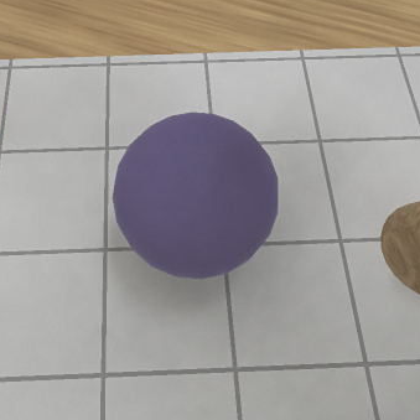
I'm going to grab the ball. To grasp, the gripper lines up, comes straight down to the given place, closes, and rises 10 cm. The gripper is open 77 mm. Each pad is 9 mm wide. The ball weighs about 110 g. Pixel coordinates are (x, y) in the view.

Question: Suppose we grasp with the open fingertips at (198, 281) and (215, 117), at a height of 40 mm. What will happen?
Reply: It's held firmly, and lifts cleanly.
